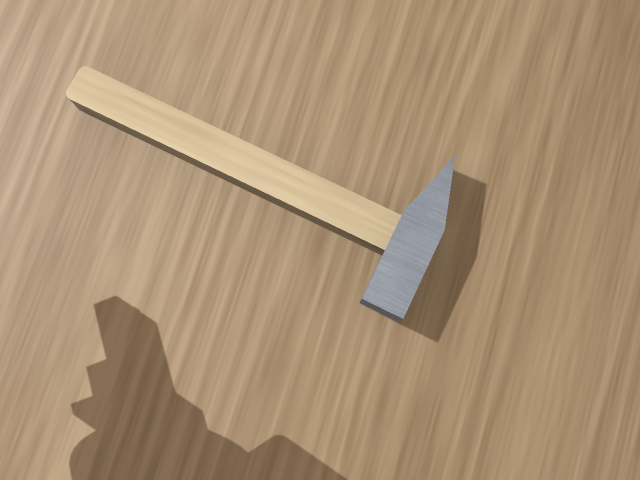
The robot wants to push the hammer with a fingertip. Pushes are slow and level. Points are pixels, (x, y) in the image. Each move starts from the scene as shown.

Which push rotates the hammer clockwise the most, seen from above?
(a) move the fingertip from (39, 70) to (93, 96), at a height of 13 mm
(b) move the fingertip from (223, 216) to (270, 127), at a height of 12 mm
(b)

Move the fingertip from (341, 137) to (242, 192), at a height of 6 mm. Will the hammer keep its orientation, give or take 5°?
No.

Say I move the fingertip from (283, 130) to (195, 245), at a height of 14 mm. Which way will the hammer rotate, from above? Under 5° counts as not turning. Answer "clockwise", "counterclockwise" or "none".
counterclockwise

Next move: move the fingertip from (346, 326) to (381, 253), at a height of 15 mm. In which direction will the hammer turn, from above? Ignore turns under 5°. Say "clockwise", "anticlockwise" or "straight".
straight

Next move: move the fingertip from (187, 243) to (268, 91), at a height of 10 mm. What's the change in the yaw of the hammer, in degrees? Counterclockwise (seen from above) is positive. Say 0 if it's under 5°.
-31

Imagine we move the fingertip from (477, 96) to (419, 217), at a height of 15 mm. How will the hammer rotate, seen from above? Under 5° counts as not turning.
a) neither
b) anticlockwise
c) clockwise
c

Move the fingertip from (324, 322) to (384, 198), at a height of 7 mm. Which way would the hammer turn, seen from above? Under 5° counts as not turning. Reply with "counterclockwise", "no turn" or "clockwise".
clockwise

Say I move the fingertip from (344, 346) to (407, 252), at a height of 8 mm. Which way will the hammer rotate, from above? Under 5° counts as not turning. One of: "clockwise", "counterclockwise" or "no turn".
counterclockwise

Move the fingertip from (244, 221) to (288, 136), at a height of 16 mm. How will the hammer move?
It slides, and turns clockwise by about 25° (seen from above).

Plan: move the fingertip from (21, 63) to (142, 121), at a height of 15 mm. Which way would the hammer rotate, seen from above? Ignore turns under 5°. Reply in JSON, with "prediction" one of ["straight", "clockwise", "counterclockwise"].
{"prediction": "straight"}
